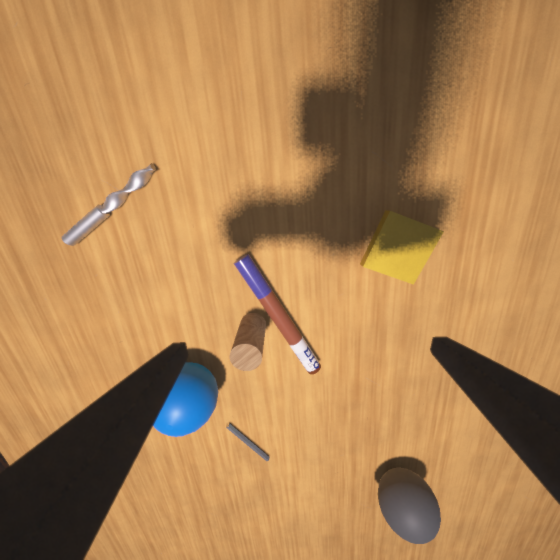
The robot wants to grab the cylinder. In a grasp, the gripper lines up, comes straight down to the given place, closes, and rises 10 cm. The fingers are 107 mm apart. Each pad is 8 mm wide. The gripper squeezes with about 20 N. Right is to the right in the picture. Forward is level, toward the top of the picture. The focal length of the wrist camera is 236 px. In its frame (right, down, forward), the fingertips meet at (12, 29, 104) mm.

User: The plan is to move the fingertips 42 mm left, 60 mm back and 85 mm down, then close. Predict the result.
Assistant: It's held firmly, and lifts cleanly.
